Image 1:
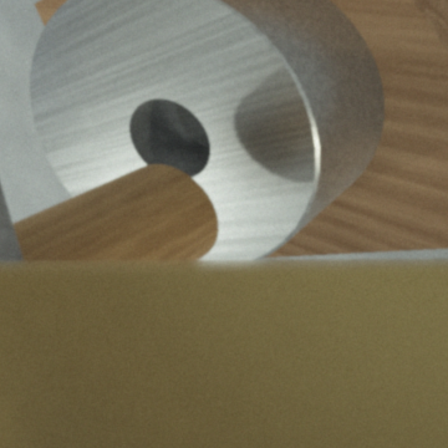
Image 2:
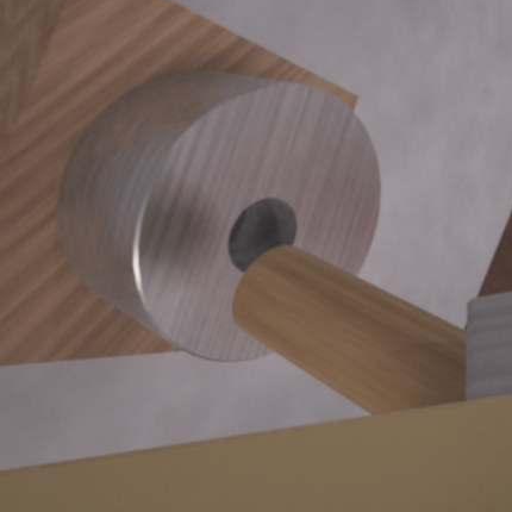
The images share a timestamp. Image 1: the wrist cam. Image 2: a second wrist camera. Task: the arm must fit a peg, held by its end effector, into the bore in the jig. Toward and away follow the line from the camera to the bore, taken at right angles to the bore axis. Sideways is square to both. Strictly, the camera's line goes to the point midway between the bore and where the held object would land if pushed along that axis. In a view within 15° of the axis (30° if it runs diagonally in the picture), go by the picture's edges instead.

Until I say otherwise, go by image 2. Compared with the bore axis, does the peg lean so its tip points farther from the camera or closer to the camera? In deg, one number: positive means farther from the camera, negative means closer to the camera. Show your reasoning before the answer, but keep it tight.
If it were straight, the peg would be seen about 44° from end-on
It's seen about 49° from end-on
Its back end leans 49 - 44 = 5° farther from the camera, so its tip points closer to the camera
Answer: -5
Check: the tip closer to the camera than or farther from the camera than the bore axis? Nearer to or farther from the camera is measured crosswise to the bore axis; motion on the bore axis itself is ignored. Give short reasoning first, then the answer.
Image 2: tip at [273, 289], bore at [264, 236]
Image 1: tip at [167, 211], bore at [167, 138]
Let g be the gap along the axis, d the offset away from image 2's camera, and s the offset downward in image 2
s ≈ 8.6 mm
In image 2 it looks 5.6 mm out along the axis: 0.65 g + 0.76 d - 0.04 s = 5.6
In image 1 it looks 7.2 mm out along the axis: 0.59 g - 0.34 d - 0.73 s = 7.2
Solving: g = 18.3 mm, d = -7.8 mm
Answer: Closer
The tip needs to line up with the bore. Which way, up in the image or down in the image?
Up
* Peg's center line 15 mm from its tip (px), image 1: [120, 237]
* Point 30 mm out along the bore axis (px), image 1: [76, 187]
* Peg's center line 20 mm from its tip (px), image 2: [353, 334]
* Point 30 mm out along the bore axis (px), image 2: [364, 275]
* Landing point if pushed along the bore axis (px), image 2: [215, 261]
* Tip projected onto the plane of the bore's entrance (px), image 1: [218, 178]
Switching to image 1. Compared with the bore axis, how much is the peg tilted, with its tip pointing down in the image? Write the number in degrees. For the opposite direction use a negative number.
3
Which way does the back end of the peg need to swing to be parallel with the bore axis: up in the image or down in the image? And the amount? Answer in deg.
3 degrees down
